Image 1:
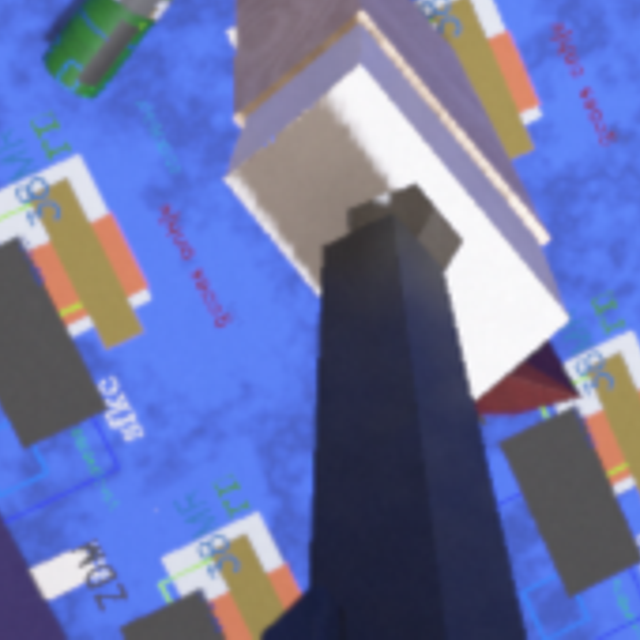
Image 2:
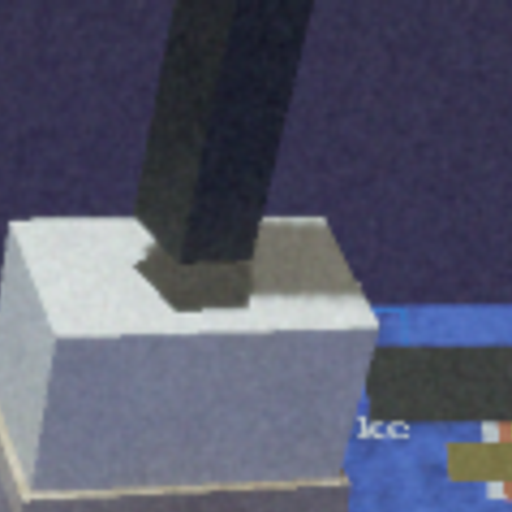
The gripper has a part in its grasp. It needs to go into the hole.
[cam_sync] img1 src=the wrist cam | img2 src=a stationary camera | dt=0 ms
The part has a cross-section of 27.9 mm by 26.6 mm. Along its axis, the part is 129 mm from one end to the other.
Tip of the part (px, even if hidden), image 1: [379, 276]
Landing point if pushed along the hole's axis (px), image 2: [191, 259]
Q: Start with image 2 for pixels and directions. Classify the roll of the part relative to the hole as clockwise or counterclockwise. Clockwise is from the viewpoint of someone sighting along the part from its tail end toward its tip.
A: Counterclockwise
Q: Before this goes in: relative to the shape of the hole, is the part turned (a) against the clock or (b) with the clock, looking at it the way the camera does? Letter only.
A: a
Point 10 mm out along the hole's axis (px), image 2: [205, 238]
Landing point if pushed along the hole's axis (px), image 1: [378, 261]
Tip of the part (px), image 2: [197, 231]
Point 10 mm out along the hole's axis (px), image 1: [402, 265]
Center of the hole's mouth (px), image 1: [400, 244]
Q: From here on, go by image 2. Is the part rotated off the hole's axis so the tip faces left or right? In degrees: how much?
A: Left, 1 deg
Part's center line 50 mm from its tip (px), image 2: [241, 26]
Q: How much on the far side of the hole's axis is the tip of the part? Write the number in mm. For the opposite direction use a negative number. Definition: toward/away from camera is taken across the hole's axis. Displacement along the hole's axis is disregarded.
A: +5.9
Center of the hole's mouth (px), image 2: [197, 277]
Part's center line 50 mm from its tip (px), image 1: [390, 410]
